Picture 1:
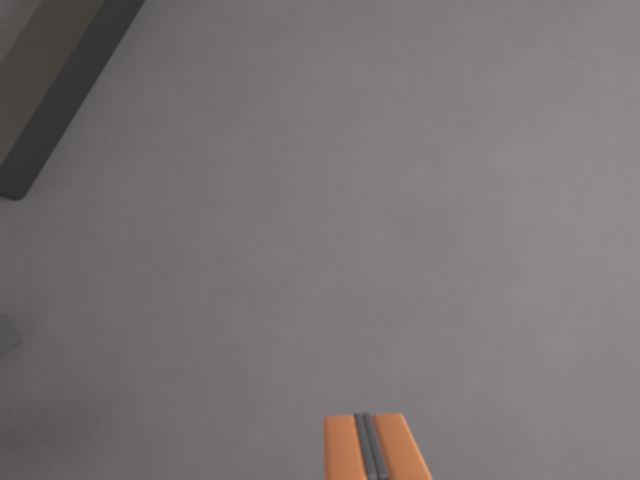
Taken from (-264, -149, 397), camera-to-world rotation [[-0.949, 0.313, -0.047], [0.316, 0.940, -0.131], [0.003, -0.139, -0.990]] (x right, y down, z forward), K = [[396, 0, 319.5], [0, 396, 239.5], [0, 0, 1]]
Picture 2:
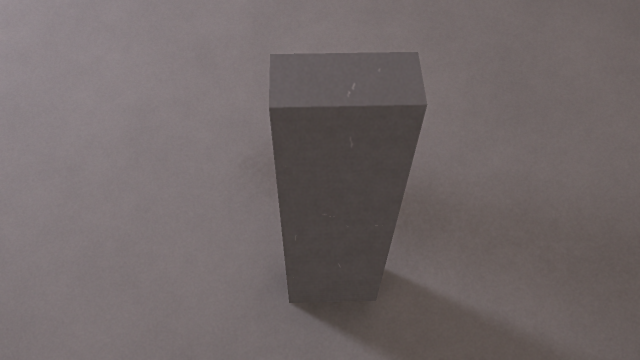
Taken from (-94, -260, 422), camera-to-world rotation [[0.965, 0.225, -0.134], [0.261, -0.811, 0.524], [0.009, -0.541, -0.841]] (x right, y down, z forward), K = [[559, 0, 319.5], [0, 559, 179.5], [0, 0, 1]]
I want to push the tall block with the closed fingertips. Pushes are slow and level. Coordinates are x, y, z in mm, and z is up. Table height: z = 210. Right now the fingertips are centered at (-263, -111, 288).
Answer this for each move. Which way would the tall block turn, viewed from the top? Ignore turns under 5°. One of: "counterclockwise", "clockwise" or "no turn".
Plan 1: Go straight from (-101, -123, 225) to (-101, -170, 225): clockwise
